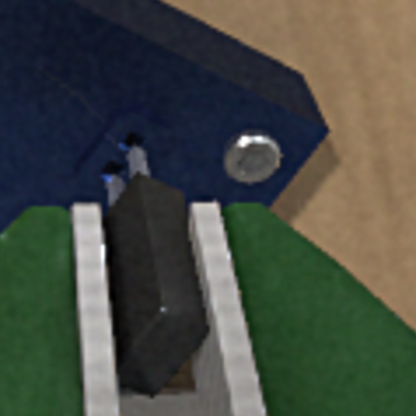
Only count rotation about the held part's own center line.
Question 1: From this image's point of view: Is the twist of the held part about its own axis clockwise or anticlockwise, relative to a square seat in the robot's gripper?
Clockwise
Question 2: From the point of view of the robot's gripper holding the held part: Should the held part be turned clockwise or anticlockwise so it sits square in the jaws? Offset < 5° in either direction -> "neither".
Anticlockwise
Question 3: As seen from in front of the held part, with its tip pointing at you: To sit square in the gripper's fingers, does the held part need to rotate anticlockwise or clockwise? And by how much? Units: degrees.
29° clockwise
